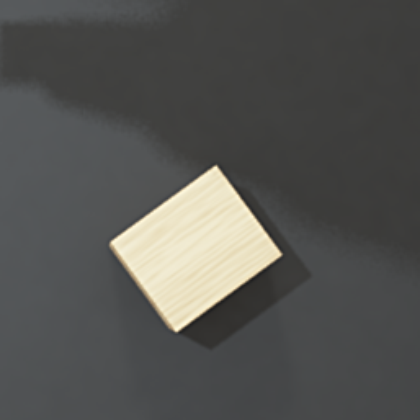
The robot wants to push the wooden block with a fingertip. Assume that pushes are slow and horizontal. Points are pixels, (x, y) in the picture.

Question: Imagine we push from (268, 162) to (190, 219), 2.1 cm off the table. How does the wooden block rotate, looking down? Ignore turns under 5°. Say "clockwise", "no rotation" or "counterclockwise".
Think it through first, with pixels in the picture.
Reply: In the picture, it goes mostly left.
The center of mass is at (191, 250).
The push's line passes above the center of mass.
Pushing left, above the center of mass, turns it counterclockwise.
Answer: counterclockwise
